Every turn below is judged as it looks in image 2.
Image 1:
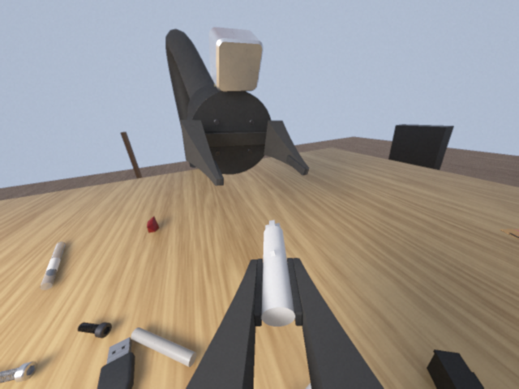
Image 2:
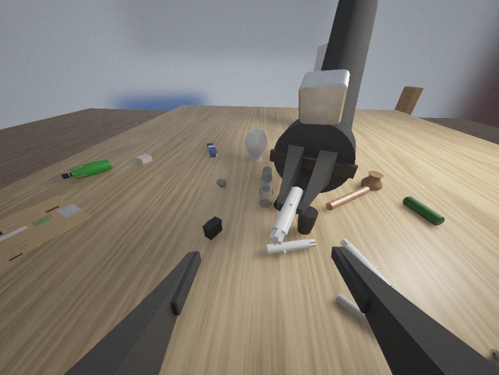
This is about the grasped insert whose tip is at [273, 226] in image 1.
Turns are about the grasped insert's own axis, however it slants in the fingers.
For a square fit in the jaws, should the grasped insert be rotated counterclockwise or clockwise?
Counterclockwise
